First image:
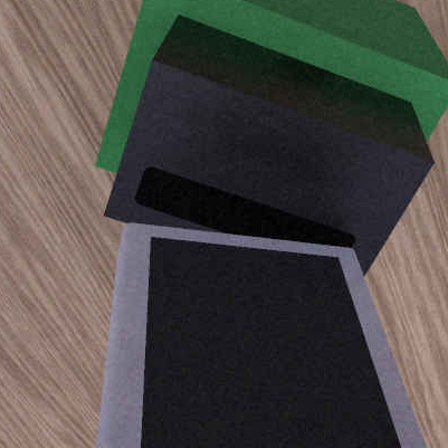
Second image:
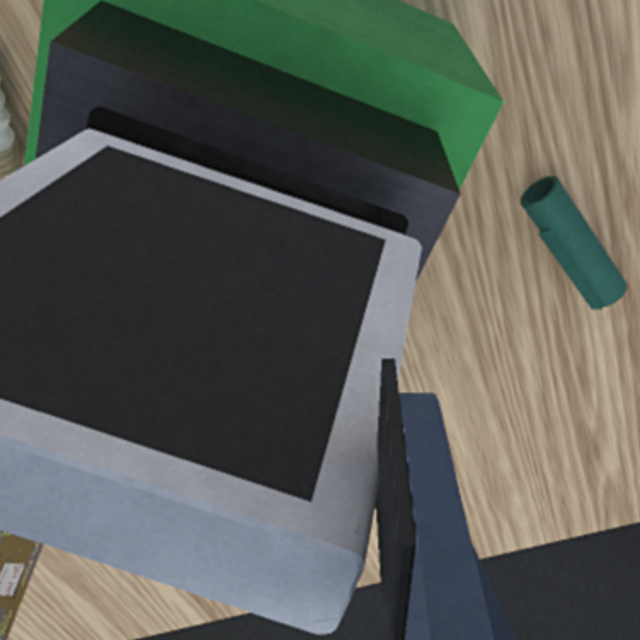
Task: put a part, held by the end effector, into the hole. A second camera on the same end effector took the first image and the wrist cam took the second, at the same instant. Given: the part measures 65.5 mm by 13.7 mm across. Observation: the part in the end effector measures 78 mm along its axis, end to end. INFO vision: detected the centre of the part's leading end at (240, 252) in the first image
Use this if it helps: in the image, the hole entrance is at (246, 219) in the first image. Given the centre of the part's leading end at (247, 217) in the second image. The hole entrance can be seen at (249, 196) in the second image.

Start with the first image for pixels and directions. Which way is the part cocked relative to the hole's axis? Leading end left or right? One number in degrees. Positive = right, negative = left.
-10.8
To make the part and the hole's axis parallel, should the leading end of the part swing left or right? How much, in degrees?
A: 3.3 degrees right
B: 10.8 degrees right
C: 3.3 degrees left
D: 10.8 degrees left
B
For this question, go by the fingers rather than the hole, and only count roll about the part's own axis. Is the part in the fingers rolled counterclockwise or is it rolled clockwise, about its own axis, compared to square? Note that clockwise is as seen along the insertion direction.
clockwise
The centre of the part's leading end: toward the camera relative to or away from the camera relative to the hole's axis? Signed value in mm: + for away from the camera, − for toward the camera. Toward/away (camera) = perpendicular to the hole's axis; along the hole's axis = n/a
1.5
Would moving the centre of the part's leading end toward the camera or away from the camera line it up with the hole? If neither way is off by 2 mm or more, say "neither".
neither
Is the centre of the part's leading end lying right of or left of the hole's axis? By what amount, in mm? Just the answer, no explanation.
left, 0.5 mm
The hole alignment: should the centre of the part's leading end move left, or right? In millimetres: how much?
right, 0.5 mm
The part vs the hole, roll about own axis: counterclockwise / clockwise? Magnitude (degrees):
counterclockwise, 5.3 degrees
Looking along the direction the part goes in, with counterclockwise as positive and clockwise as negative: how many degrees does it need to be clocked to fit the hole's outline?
-5.3°
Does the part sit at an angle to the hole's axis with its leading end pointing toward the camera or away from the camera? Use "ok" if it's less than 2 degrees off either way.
toward
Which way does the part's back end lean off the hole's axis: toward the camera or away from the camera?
away
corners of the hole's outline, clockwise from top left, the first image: (145, 164), (358, 236), (338, 270), (133, 202)
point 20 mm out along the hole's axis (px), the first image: (240, 266)
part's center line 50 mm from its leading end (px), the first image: (263, 425)
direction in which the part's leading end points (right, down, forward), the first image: [-0.15, -0.51, 0.85]
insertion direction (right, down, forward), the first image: [0.04, -0.46, 0.89]
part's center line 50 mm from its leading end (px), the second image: (145, 356)
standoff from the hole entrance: 13.1 mm
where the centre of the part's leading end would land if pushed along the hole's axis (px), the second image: (252, 189)
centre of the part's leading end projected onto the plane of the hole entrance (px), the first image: (244, 223)
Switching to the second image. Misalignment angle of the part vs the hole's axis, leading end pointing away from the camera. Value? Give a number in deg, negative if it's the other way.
1.0
